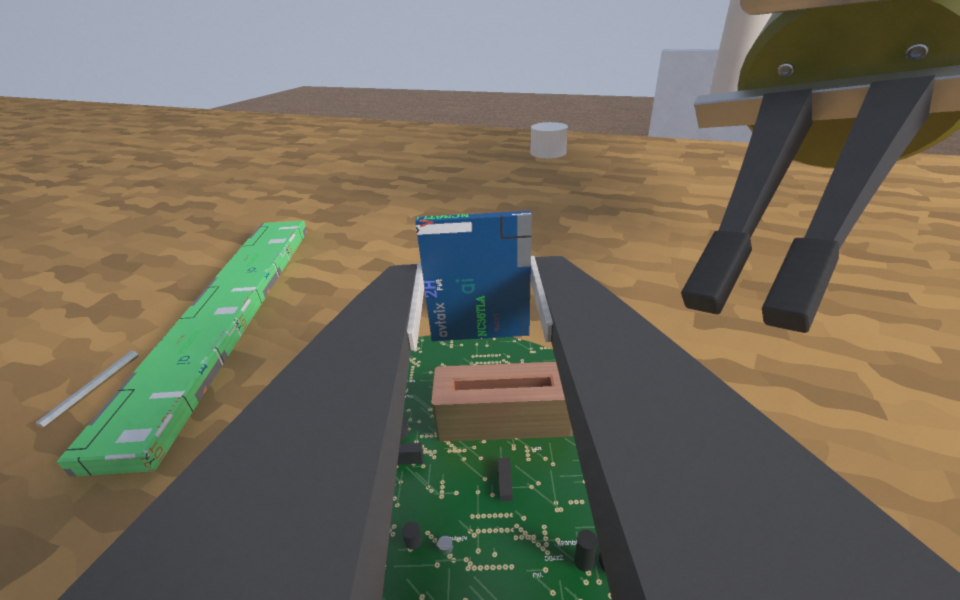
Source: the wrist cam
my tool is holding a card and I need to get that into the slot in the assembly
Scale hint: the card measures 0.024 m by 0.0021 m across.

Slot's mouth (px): [502, 382]
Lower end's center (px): [480, 336]
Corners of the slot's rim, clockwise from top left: [453, 379], [550, 375], [552, 384], [453, 388]
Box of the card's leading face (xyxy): [431, 331, 529, 342]
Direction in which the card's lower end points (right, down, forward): [0.05, 0.83, 0.56]
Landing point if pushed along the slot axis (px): [482, 376]
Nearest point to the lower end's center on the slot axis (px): [501, 341]
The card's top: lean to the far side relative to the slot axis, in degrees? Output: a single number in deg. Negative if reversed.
0.0
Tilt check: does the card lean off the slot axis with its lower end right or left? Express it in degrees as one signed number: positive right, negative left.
0.0
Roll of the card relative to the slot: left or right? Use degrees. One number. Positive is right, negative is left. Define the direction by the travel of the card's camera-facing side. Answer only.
+1.4
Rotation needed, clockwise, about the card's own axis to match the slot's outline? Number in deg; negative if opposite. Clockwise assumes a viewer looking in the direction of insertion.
+1.4
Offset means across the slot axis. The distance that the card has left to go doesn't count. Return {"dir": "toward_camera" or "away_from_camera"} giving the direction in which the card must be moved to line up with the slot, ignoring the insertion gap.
{"dir": "toward_camera"}
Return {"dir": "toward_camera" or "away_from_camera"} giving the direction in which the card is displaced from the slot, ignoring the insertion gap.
{"dir": "away_from_camera"}
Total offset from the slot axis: 5.6 mm
